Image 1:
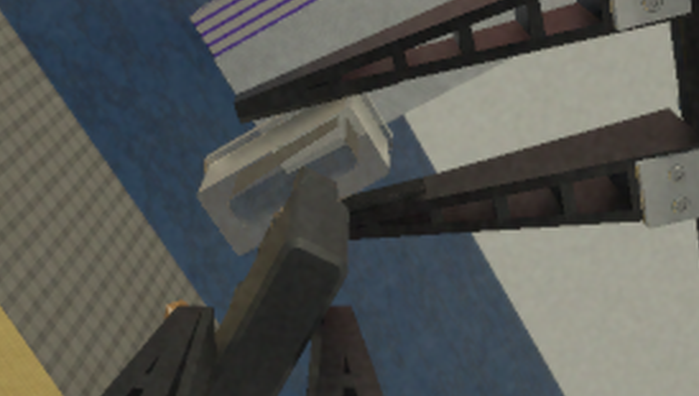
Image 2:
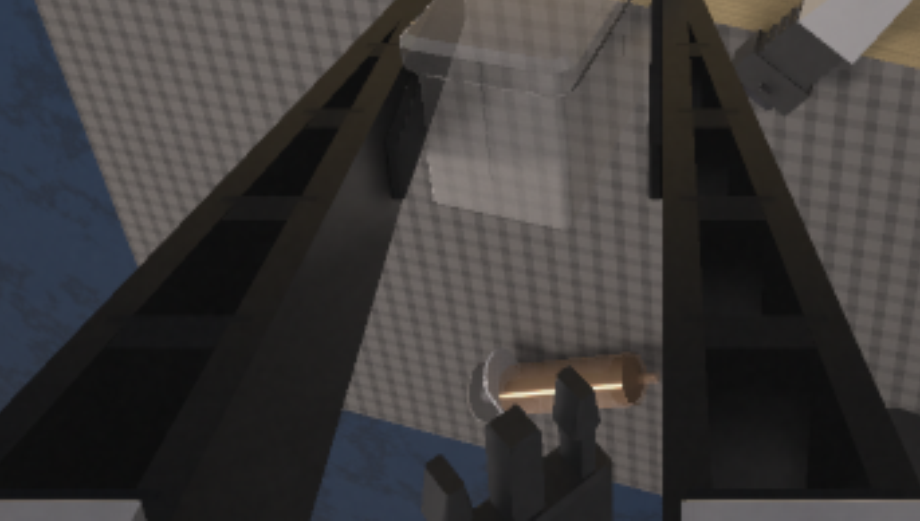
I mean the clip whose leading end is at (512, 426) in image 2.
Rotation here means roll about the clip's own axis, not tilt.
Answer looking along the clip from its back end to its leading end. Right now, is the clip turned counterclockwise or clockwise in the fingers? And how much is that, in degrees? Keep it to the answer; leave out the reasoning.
Clockwise, 29 degrees

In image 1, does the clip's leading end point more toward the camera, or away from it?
Away

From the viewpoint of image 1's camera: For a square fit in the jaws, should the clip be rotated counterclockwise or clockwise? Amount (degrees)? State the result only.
Counterclockwise, 29 degrees
